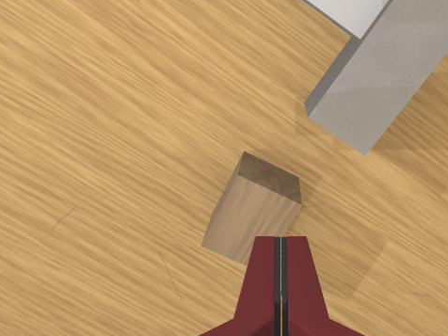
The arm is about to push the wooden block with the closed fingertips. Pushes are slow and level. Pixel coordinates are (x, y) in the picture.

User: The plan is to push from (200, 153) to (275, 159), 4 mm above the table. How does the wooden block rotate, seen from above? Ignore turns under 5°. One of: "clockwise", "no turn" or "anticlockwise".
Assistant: clockwise
